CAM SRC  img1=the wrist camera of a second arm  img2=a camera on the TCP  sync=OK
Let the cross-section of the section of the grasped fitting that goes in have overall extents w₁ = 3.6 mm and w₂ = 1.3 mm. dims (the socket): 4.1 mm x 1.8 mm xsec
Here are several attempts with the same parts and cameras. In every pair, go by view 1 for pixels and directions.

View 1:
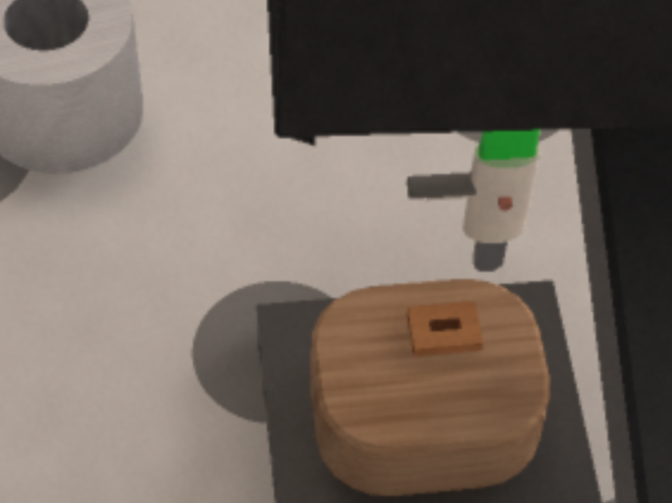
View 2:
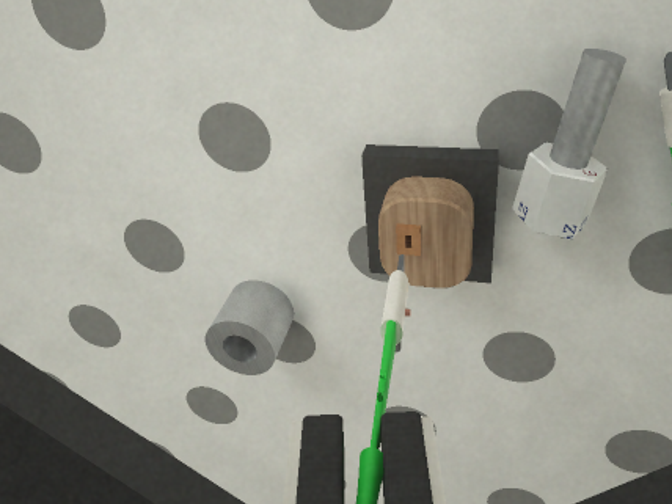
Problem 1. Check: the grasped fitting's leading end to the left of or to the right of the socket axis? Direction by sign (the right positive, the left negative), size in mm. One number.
4

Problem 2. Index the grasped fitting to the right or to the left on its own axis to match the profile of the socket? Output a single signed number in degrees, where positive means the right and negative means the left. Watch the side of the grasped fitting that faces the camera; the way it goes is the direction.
1.2

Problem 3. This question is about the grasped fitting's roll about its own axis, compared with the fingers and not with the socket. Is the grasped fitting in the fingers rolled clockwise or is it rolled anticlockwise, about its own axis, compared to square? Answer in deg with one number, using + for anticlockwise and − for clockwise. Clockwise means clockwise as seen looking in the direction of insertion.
1.4

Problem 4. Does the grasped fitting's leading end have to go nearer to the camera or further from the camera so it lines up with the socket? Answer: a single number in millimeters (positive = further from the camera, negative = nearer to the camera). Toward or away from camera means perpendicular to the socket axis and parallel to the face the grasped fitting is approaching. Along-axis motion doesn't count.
-1
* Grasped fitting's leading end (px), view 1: (486, 269)

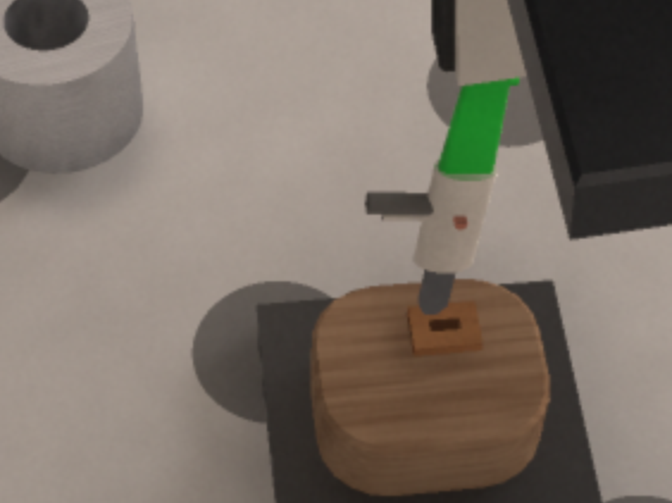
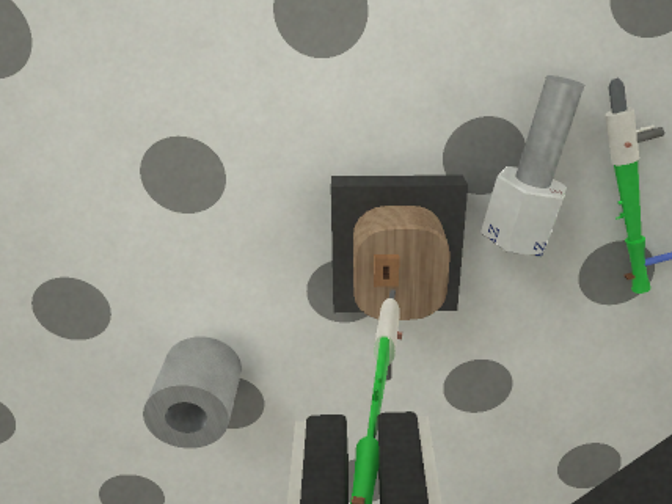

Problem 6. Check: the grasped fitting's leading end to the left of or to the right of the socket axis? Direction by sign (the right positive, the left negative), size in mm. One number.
-2

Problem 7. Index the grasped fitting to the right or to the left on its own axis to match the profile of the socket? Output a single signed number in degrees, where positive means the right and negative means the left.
0.1

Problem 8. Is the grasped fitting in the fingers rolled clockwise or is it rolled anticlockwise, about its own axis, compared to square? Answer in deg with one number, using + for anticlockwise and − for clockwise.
-2.0

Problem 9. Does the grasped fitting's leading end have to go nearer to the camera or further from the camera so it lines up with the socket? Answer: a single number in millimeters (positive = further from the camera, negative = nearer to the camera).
2
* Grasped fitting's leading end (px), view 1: (430, 312)

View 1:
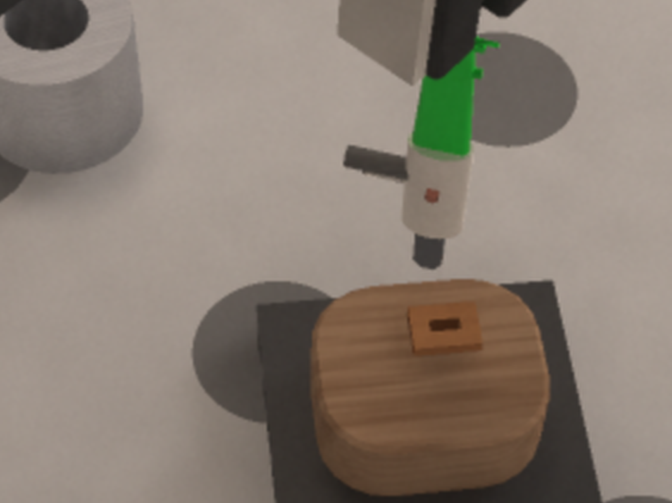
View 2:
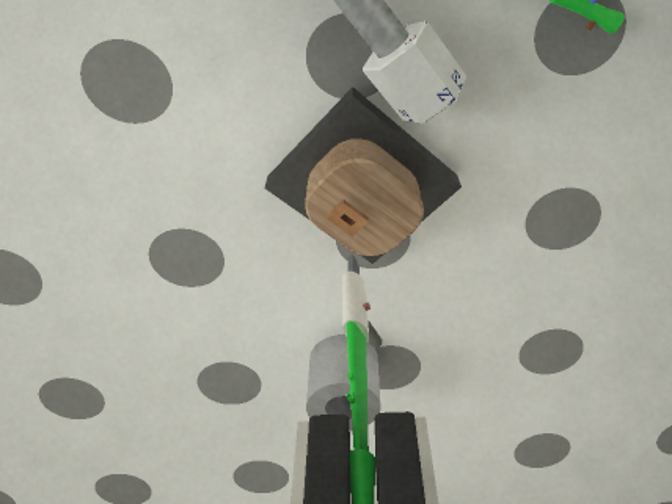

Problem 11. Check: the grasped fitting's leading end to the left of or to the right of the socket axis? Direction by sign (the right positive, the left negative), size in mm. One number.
-3

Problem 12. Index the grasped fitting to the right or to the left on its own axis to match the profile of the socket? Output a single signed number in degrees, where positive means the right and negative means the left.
20.6

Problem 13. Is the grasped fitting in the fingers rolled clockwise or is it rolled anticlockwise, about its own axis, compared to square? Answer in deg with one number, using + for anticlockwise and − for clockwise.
26.1

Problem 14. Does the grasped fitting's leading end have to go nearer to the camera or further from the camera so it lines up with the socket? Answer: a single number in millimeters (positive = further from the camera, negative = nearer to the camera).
-1
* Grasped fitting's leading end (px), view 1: (427, 266)

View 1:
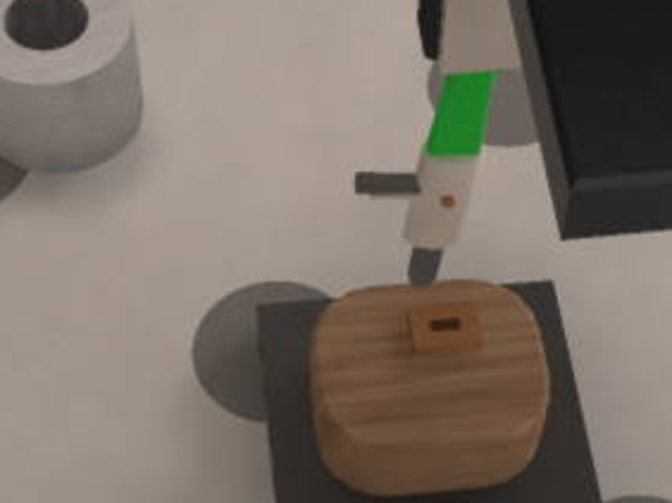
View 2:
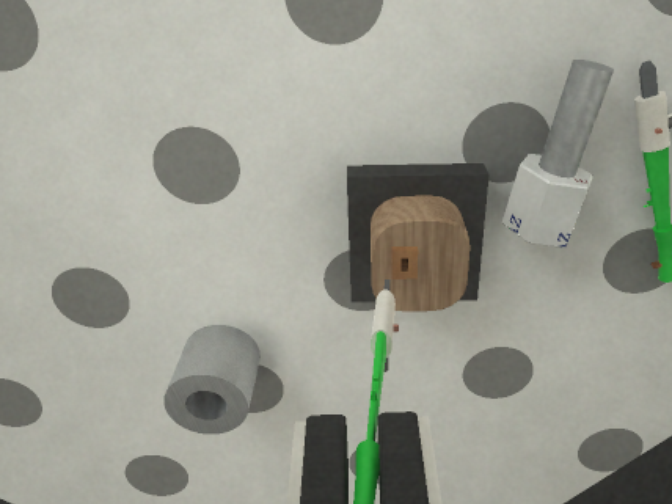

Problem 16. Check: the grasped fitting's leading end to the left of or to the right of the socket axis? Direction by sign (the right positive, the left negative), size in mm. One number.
-4

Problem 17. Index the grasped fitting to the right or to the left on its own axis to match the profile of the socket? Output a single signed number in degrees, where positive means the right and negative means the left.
0.0

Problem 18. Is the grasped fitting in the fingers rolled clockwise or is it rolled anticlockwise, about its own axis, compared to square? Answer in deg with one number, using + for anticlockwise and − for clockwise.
-0.5

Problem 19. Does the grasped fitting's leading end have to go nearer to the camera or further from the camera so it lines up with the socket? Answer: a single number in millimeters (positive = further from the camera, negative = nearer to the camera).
-4
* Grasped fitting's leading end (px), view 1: (419, 285)

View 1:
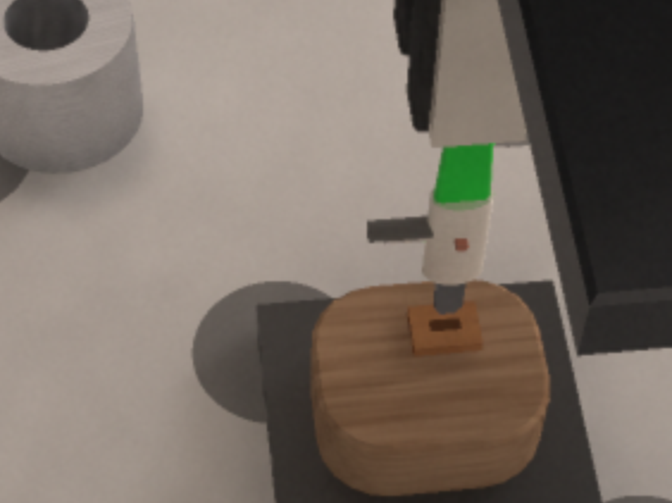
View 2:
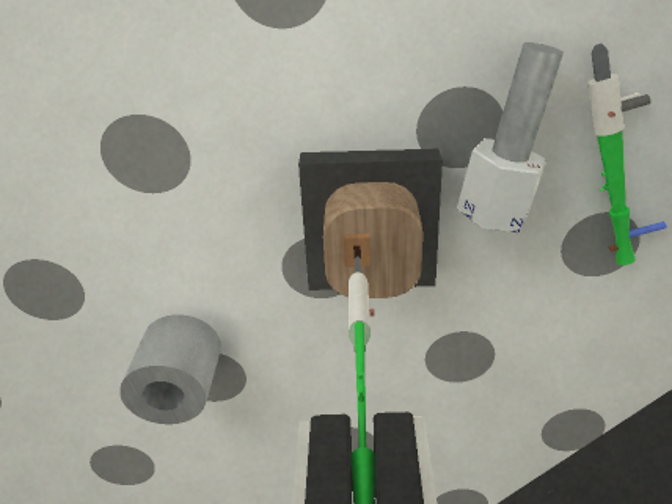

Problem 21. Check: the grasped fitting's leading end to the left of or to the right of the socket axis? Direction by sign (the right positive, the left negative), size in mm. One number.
0

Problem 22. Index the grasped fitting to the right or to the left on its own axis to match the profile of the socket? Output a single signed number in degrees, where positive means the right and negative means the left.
0.0

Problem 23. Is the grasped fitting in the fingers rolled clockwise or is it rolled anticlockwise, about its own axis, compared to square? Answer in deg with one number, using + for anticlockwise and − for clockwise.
0.0

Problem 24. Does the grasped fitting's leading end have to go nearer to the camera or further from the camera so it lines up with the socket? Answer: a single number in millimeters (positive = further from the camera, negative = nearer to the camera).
0
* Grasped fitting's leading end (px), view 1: (446, 311)
